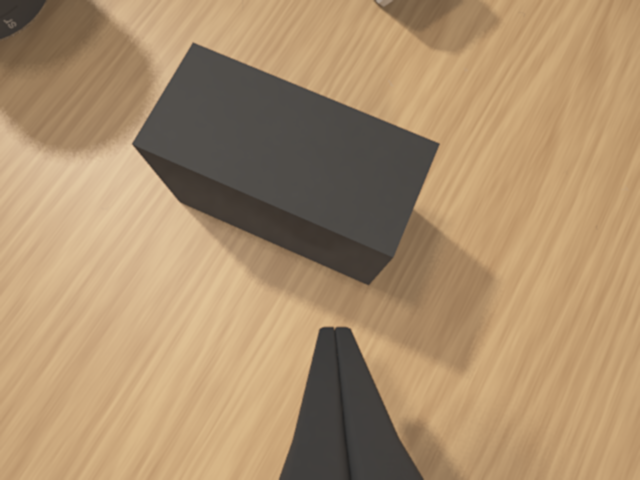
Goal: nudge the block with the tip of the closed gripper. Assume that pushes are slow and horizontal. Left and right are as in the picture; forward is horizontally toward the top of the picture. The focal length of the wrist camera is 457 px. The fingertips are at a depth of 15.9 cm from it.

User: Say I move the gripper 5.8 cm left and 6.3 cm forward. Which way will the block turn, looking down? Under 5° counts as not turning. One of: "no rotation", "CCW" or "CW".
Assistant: CW

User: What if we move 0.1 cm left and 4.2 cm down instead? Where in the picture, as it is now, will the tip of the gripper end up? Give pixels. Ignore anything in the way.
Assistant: [327, 336]

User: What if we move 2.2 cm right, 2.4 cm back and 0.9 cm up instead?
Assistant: [405, 406]

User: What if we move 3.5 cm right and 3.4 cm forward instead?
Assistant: [429, 237]
